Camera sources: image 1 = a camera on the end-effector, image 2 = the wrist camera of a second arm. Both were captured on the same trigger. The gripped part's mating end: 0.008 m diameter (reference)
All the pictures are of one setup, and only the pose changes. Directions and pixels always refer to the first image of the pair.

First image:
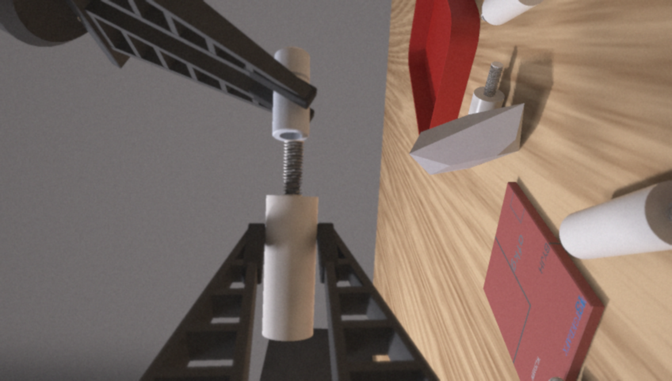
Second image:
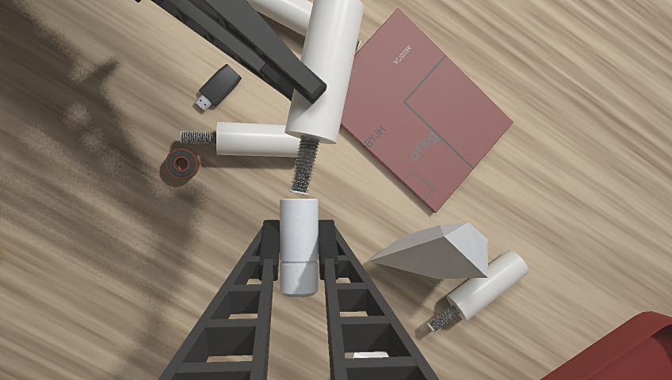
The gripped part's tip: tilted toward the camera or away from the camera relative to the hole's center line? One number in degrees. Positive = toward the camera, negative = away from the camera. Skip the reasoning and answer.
12
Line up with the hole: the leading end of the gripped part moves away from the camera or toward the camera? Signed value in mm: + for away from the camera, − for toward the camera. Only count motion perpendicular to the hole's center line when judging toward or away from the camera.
0.1
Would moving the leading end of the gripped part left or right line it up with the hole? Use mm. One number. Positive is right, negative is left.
-1.4
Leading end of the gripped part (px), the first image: x=294, y=141
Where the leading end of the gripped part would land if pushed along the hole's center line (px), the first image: x=294, y=136

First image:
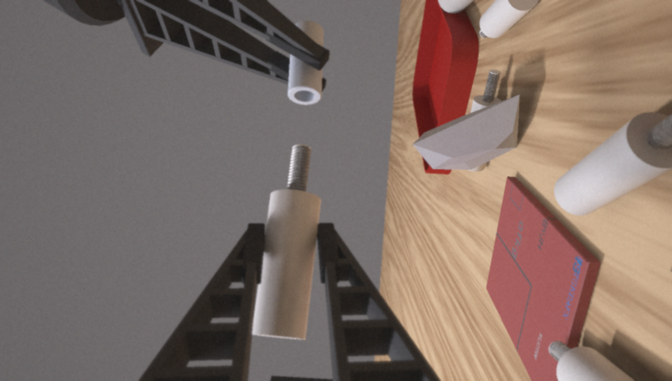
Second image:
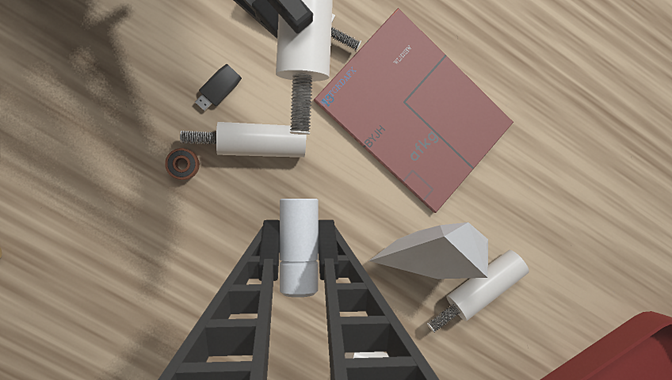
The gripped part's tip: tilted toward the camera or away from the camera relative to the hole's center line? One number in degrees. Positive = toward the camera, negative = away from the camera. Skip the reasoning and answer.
3
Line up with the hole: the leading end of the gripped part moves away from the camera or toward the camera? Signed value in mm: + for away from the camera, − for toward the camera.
-0.4
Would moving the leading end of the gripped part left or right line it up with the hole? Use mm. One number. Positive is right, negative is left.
0.0
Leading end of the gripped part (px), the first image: x=302, y=148
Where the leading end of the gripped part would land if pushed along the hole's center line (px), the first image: x=304, y=96

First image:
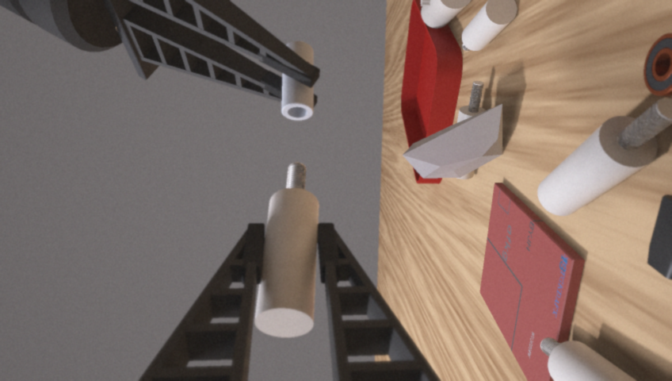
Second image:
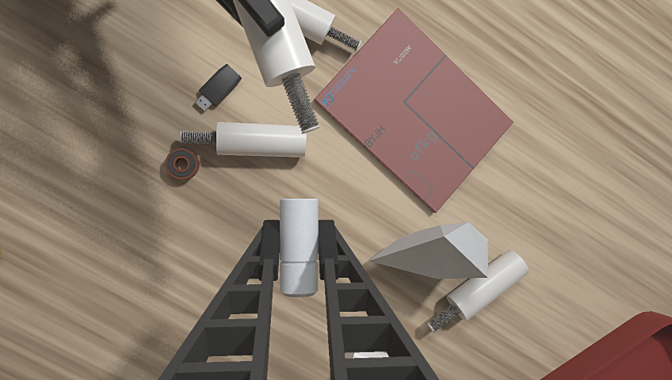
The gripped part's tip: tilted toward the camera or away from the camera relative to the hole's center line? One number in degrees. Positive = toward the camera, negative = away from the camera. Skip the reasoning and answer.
-21
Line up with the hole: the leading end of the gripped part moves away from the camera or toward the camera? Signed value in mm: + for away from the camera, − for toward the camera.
-4.6
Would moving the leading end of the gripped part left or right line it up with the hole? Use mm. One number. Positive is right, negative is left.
-0.2
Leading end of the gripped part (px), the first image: x=297, y=168
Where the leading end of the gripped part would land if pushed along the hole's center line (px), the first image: x=298, y=117

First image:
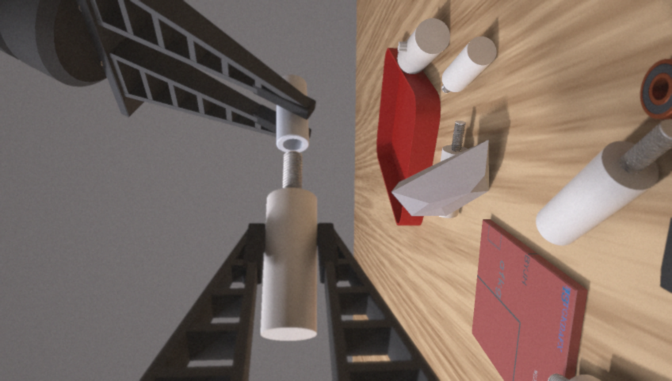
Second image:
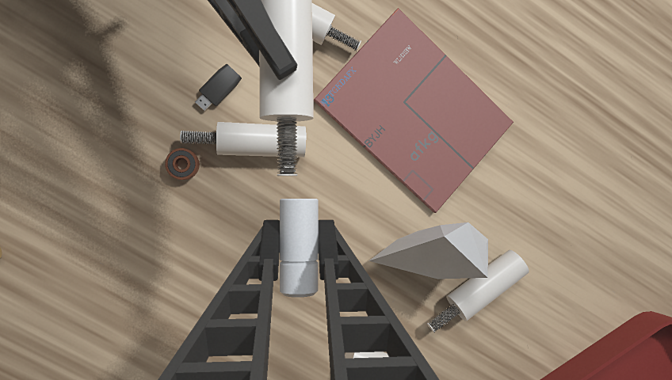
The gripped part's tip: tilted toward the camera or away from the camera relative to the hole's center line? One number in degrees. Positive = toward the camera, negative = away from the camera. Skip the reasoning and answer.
-1
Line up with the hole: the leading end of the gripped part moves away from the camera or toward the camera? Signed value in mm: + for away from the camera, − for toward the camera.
4.4
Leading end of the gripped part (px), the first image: x=293, y=155
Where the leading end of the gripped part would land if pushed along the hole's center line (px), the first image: x=292, y=138

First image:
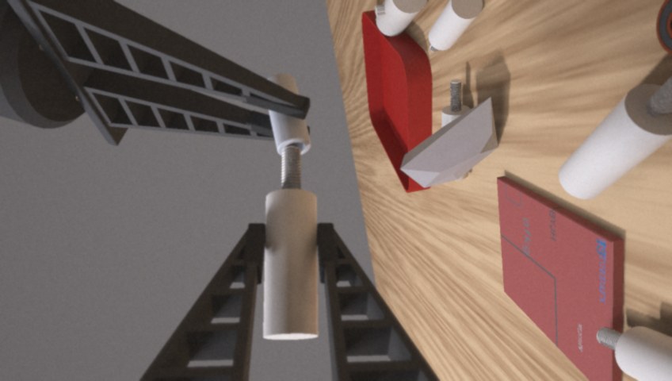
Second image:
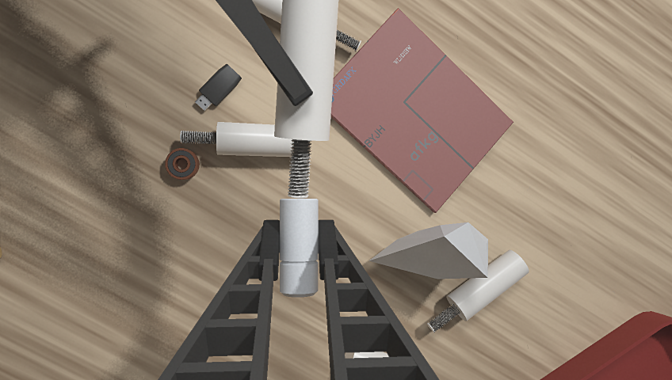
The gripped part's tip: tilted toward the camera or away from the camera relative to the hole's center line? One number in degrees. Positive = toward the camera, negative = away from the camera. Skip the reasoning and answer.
3
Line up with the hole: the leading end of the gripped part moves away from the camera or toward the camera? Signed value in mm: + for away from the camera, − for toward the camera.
0.5
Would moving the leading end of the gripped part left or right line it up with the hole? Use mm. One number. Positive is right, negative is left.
1.4
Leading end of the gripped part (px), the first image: x=291, y=150
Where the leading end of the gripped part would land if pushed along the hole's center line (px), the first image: x=291, y=148
